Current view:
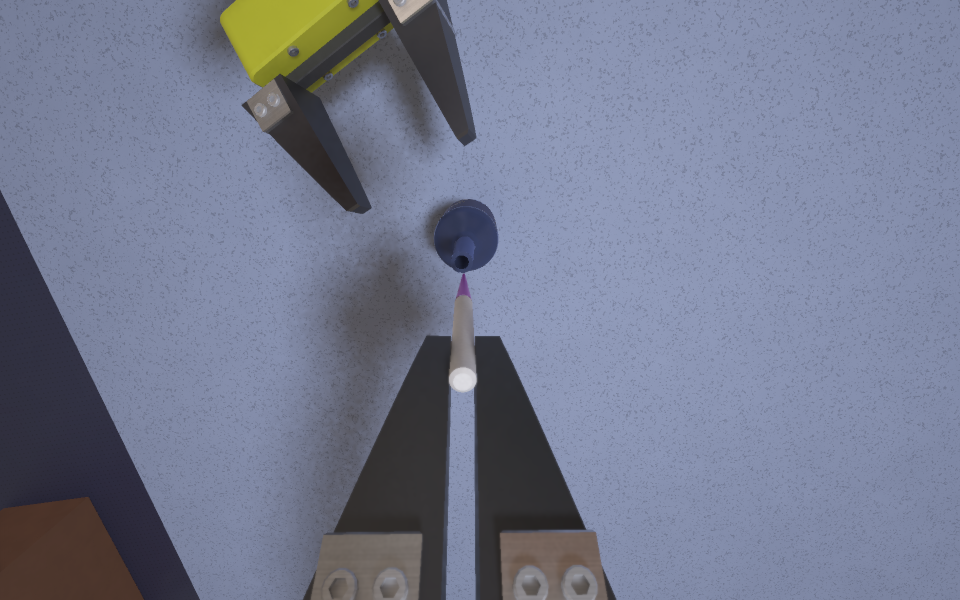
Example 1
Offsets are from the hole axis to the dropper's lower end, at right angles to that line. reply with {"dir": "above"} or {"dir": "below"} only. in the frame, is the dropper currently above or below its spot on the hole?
{"dir": "below"}
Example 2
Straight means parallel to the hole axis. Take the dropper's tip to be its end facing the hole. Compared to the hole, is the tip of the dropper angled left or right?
Left.
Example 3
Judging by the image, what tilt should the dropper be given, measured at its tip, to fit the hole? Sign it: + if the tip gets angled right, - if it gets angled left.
2°
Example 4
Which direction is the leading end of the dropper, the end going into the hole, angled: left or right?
left
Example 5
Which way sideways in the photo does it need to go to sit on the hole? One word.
left
